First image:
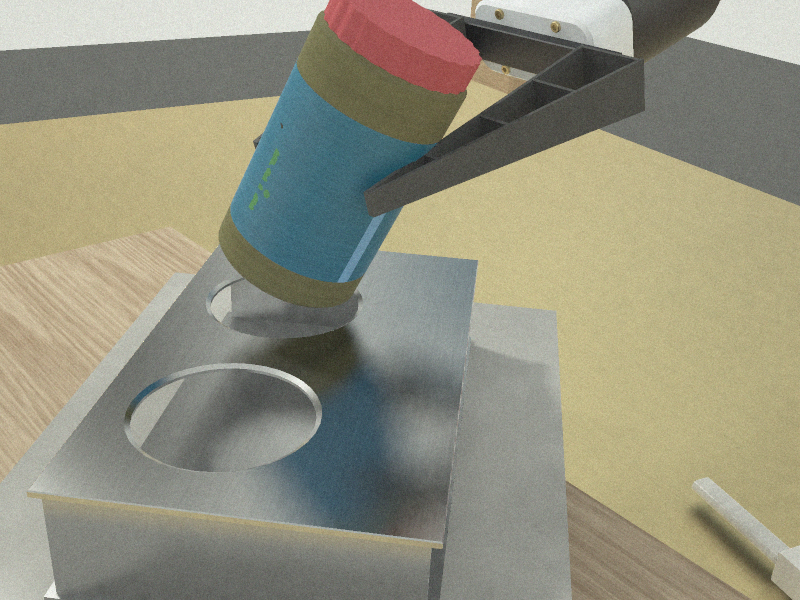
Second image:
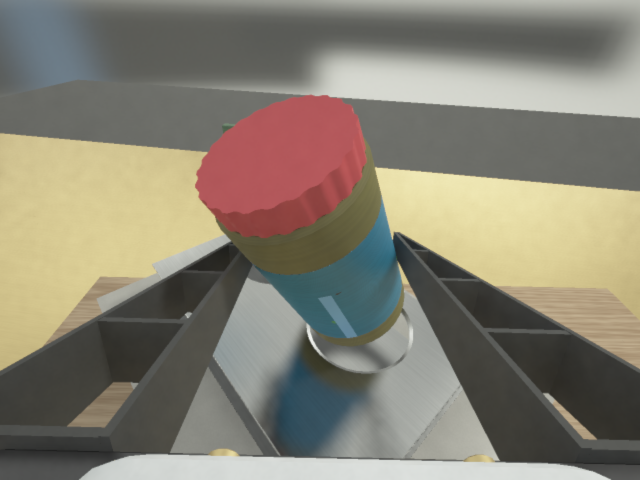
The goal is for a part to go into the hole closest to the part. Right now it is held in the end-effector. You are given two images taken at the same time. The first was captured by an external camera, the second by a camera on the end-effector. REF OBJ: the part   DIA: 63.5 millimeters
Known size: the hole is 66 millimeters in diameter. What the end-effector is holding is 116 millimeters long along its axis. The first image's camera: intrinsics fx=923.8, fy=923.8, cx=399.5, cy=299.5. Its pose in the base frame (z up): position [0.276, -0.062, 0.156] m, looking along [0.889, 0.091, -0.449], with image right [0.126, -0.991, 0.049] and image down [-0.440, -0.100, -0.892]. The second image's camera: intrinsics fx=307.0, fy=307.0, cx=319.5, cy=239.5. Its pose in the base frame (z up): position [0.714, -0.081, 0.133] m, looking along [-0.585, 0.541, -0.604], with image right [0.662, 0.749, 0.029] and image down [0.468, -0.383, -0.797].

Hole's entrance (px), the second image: [359, 323]
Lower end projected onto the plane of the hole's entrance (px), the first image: [286, 307]
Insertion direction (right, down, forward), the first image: [-0.05, 0.89, 0.45]

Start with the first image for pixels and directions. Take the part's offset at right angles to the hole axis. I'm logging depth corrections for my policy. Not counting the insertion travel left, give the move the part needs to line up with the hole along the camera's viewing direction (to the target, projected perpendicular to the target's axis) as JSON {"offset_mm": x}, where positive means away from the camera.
{"offset_mm": 7.0}
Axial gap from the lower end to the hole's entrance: 22.1 mm
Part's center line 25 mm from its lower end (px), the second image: [342, 276]
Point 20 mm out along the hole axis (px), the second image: [362, 303]
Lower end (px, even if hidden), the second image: [352, 296]

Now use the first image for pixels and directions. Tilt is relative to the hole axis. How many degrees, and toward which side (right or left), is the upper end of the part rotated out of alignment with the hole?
24° to the right

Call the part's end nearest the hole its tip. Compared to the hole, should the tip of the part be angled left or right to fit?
Right.
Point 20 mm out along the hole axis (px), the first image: [284, 259]
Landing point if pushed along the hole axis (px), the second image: [349, 319]
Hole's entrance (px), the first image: [285, 300]
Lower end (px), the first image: [286, 262]

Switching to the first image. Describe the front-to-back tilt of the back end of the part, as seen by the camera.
Leaning toward the camera
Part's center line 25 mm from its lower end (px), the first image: [310, 216]

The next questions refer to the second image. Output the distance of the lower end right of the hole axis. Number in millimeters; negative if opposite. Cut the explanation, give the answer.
-6.7

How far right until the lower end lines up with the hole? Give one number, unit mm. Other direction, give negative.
6.7

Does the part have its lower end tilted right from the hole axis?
Yes
